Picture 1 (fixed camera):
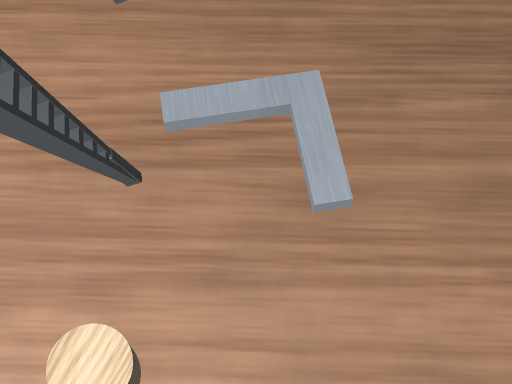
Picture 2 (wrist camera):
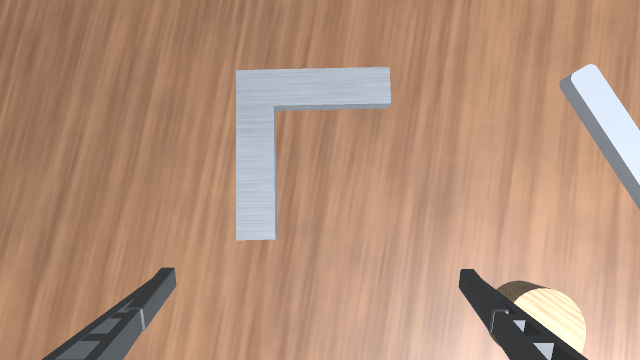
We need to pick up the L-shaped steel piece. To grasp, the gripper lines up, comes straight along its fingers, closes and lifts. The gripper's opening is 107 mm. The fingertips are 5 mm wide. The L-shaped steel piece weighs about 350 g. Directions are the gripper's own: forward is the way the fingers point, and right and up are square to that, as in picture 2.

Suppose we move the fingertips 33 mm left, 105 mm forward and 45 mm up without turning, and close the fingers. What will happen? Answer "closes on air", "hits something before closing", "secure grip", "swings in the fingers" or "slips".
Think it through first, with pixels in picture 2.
Open fingertips: (180, 126) and (352, 128)
Their height above the table: 5 mm
Way in: clear.
The fingers overlap it by 7 mm from their tips.
Width at the pads: 23 mm
Once gripped, the pads press on it head-on.
Weight: about 350 g
Center of mass: (287, 127)
The pads can hold that.
Answer: secure grip
